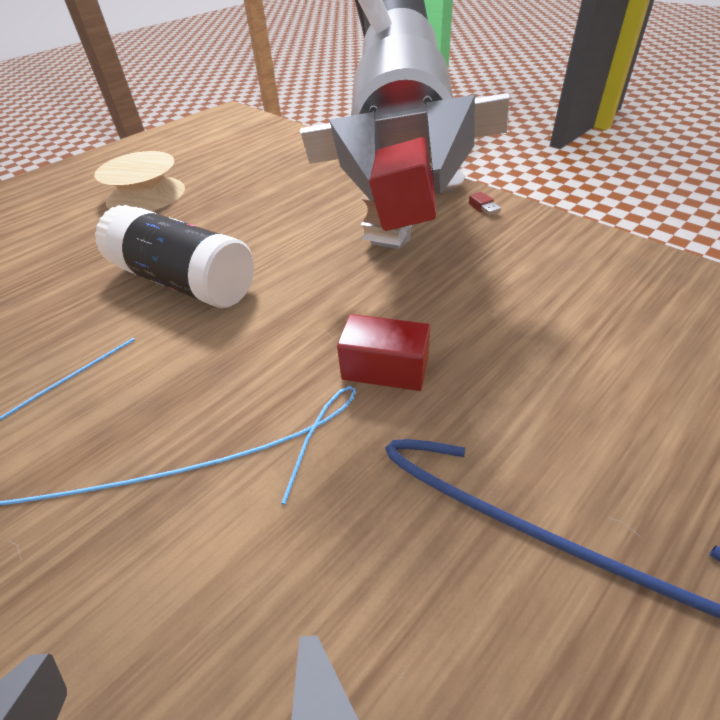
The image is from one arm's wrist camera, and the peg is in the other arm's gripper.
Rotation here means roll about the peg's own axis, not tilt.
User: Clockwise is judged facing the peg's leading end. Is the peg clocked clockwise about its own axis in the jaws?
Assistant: no
